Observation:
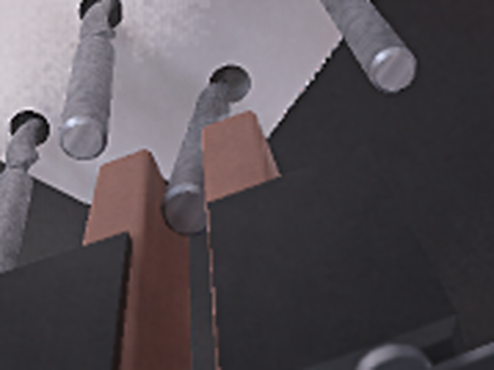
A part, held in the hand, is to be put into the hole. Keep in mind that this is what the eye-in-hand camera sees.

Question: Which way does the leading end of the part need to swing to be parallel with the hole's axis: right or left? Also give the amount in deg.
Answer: Left, 5°

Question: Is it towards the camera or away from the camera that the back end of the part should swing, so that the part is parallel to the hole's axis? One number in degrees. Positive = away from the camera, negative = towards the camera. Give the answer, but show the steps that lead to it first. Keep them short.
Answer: If it were straight, the part would be seen about 27° from end-on
It's seen about 12° from end-on
Its back end leans 27 - 12 = 15° towards the camera, so its leading end points away from the camera
So: 15

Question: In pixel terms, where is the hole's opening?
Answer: (229, 84)

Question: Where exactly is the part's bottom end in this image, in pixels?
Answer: (216, 95)

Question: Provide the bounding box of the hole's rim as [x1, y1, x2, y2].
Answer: [208, 65, 250, 103]

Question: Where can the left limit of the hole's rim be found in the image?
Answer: (209, 89)

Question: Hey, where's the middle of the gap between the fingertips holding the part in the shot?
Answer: (194, 179)

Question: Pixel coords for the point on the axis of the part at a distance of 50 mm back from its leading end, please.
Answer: (200, 158)

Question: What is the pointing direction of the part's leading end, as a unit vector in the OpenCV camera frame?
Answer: [0.10, -0.21, 0.97]

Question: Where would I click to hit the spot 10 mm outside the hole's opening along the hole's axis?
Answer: (234, 104)

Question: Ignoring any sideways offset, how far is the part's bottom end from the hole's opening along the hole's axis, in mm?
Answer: 0.7 mm

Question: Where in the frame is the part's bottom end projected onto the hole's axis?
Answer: (230, 85)

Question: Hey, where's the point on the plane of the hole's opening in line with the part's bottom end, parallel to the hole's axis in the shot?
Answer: (215, 93)
